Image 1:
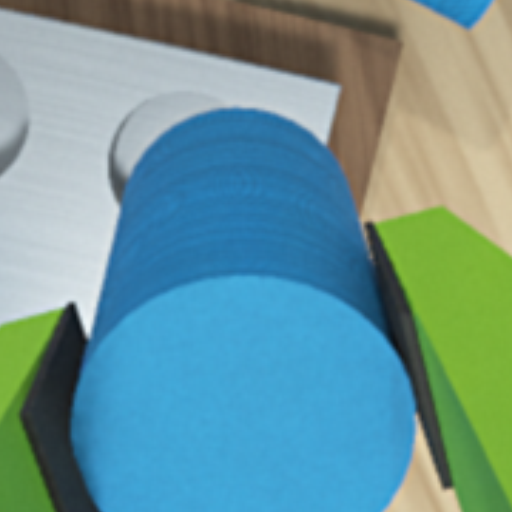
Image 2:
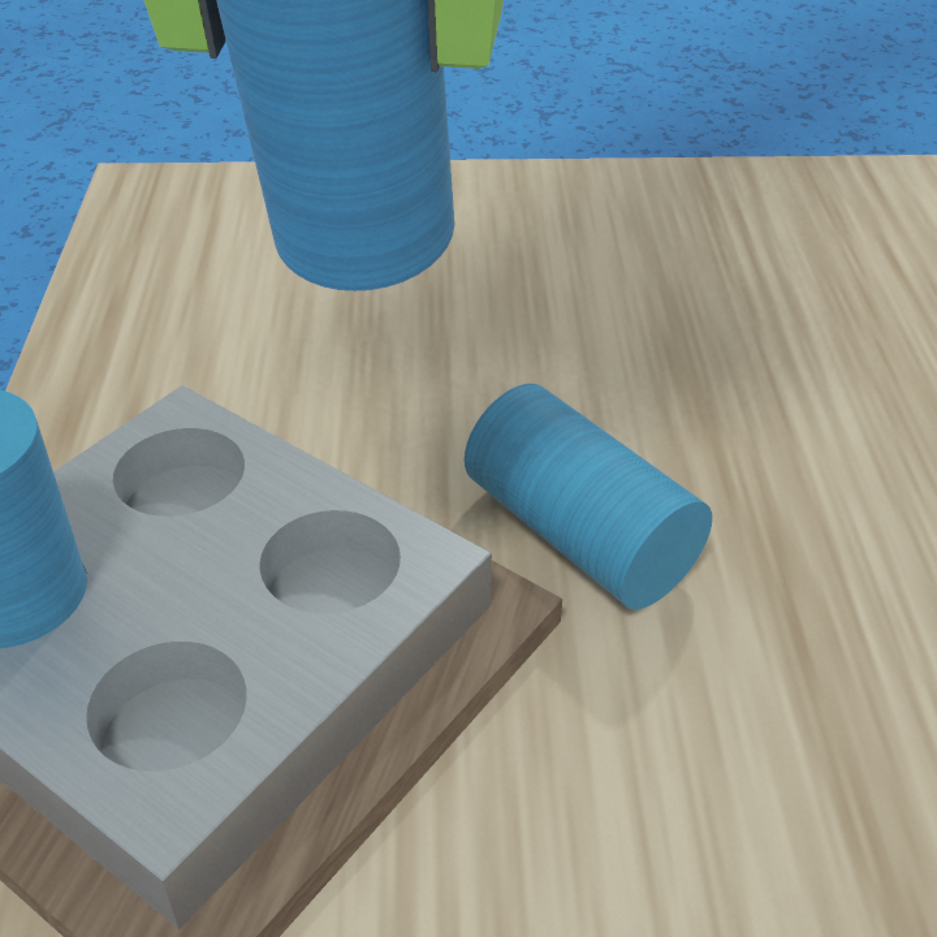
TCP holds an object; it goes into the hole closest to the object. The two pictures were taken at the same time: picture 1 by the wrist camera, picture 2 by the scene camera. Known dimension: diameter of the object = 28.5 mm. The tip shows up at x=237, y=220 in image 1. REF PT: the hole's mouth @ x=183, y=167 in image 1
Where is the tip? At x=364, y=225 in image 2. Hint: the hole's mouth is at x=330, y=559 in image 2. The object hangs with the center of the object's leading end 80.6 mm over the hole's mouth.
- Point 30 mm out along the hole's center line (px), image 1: x=171, y=185
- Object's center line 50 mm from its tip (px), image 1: x=243, y=420
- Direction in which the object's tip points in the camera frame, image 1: [-0.01, -0.38, 0.92]
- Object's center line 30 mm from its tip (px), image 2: x=338, y=59
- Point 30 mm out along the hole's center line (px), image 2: x=318, y=451
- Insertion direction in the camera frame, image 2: [0.00, 0.73, 0.68]
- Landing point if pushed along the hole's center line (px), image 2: x=385, y=572
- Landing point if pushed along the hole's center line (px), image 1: x=246, y=159

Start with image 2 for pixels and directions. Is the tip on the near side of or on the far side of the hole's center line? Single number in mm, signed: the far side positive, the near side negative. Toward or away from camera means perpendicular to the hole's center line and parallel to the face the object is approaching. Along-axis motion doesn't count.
-4.8

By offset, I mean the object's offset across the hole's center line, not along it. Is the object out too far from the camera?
No

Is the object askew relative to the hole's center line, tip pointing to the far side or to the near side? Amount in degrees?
Far side, 11°

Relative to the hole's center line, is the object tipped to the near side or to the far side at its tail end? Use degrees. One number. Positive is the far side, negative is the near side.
-11

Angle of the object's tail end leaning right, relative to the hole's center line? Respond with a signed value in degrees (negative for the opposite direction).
-4

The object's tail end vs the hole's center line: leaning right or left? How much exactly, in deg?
Left, 4°
